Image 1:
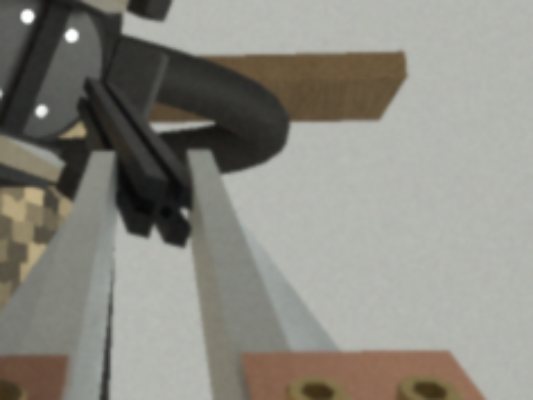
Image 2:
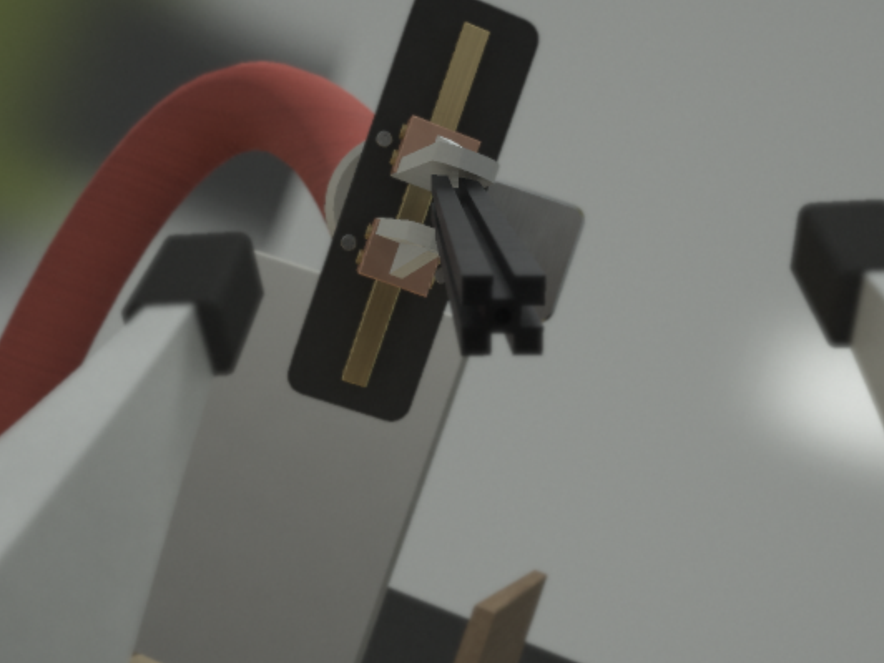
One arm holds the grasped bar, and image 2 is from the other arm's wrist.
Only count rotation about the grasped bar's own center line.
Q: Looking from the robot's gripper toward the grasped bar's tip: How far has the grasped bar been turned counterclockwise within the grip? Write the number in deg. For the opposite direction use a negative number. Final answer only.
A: -20

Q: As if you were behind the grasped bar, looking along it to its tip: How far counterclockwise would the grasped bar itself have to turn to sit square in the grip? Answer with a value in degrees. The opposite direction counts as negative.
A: +20
